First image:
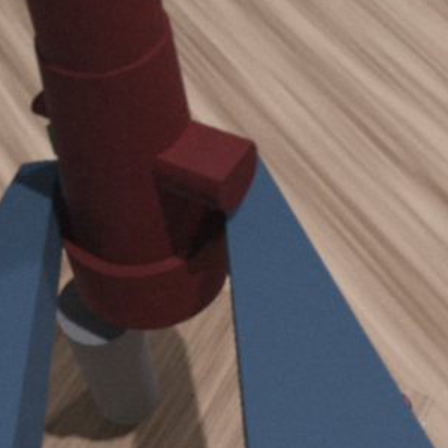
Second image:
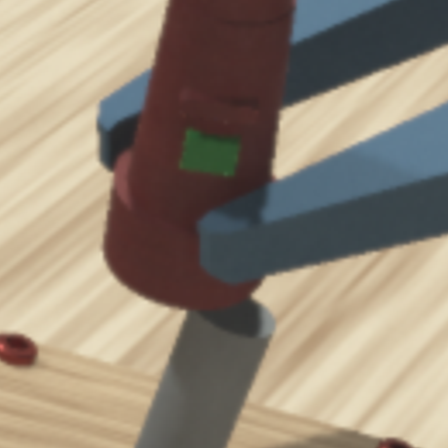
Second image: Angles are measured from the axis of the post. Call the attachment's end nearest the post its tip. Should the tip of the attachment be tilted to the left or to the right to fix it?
The tip should be tilted to the left.
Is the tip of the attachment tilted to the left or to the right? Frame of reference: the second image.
The tip is tilted to the right.
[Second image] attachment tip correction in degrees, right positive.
-8
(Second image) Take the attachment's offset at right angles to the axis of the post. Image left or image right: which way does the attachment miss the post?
Image left
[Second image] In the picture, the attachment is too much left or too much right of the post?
Too much left
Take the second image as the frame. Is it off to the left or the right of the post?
left
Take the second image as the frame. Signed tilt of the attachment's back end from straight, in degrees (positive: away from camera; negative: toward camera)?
-12°
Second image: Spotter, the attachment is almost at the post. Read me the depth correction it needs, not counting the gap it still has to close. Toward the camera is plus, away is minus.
+3.0 mm
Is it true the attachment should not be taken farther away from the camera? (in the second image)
Yes
